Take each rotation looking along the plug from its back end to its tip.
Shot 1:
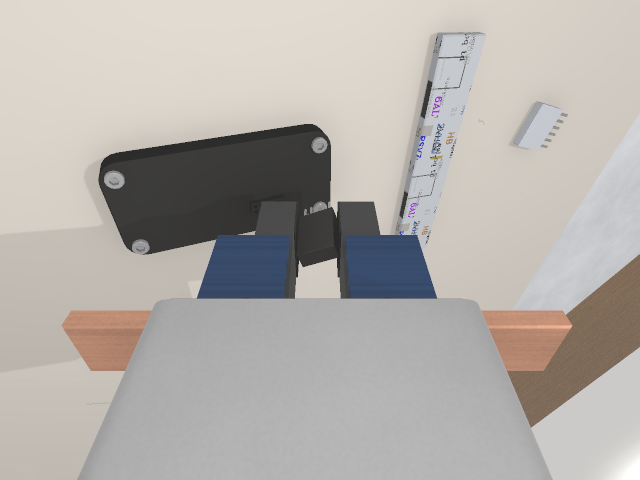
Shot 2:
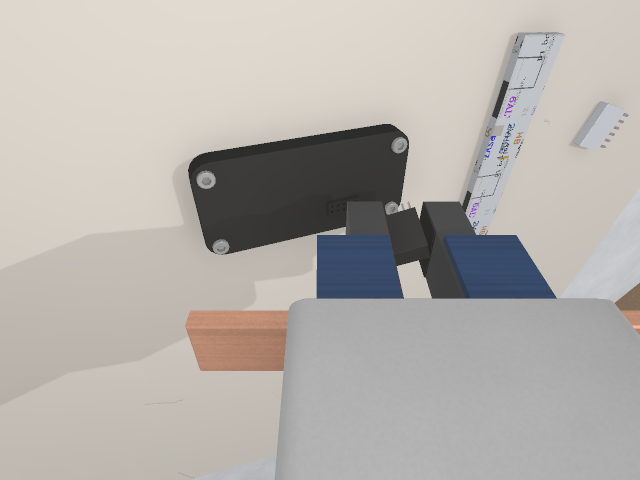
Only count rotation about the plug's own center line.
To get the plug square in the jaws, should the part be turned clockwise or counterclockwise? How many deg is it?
clockwise, 20 deg
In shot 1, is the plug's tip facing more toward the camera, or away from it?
away
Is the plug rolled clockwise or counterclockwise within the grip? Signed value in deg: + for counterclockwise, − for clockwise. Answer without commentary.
+20
